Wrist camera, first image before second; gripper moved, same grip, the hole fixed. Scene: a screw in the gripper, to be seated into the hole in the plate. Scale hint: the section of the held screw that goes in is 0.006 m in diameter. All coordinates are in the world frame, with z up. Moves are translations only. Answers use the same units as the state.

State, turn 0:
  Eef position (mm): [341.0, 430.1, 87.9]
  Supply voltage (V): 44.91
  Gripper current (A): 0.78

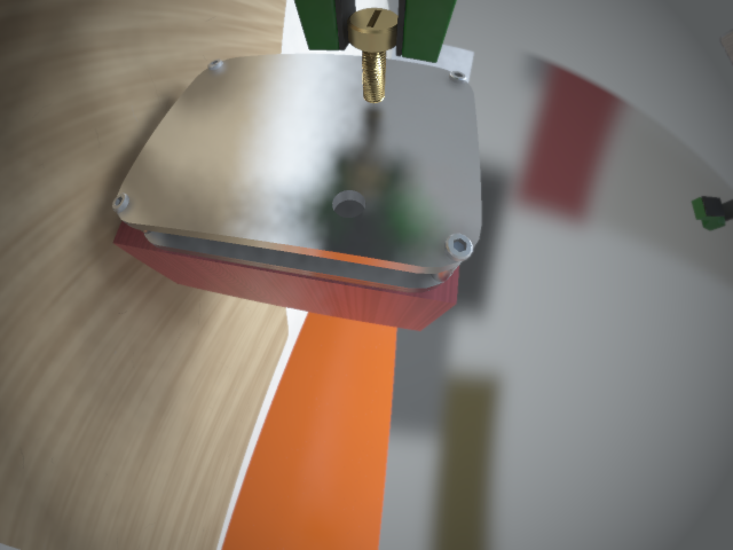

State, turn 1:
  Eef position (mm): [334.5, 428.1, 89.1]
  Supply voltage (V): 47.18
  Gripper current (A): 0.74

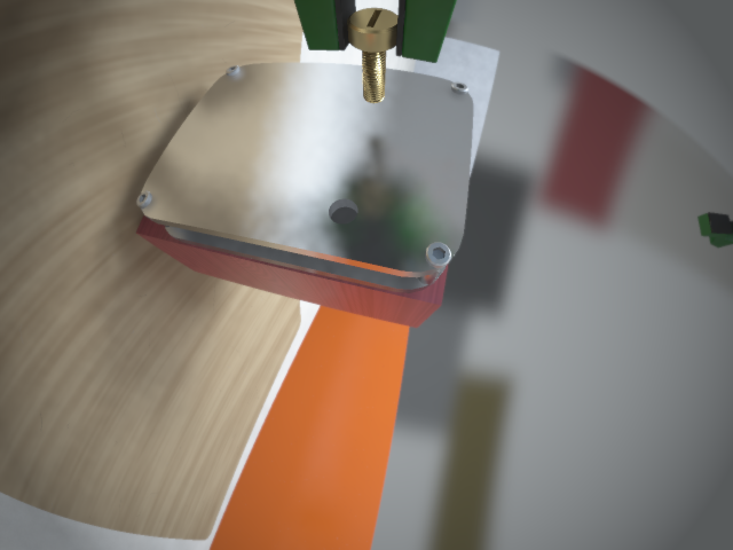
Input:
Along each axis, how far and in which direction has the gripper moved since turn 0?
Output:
[-6.5, -2.0, 1.2]

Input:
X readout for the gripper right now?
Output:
334.5 mm
